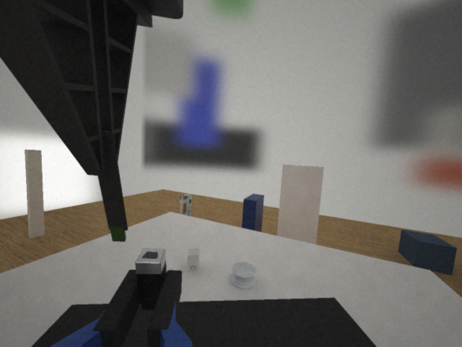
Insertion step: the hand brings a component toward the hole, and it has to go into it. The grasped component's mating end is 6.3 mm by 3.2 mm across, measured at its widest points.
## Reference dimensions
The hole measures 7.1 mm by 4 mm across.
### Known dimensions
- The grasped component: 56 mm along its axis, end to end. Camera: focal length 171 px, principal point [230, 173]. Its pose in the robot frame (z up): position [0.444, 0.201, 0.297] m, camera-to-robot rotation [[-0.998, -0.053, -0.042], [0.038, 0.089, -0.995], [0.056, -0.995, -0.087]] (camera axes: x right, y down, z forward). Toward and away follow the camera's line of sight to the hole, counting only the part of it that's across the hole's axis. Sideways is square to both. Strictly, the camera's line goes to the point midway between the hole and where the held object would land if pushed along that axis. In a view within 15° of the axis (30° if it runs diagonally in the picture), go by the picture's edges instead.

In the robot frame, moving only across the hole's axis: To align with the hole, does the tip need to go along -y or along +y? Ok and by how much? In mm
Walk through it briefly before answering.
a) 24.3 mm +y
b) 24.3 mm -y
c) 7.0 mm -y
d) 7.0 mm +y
Move right ≈ 12.2 mm, along [-0.86, -0.50, 0.12]
Move to the far side ≈ -16.2 mm, along [0.51, -0.81, 0.29]
y: 12.2 × -0.5 + -16.2 × -0.81 = 7.0 mm
=> d
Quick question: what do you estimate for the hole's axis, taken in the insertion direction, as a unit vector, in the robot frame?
[0.05, -0.31, -0.95]
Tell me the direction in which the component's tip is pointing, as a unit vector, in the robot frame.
[0.05, -0.31, -0.95]
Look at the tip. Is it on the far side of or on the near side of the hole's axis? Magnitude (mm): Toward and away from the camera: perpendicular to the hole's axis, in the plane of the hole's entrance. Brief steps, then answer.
Tip at [120, 239], hole at [150, 254]
Gap along the axis ≈ 0.6 mm
Pushed straight in, it lands at [120, 240]
Its miss has a component of 22.9 px to the far side
Scale that way ≈ 1.42 px/mm
Offset = 22.9 / 1.42 = 16.1 mm
=> 16.1 mm to the far side
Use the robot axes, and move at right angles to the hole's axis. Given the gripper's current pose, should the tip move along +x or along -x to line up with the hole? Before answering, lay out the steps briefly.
Move right ≈ 12.2 mm, along [-0.86, -0.50, 0.12]
Move to the far side ≈ -16.2 mm, along [0.51, -0.81, 0.29]
x: 12.2 × -0.86 + -16.2 × 0.51 = -18.8 mm
=> -x
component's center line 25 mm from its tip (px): [112, 198]
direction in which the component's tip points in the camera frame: [-0.11, 0.91, 0.39]
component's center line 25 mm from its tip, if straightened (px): [112, 198]
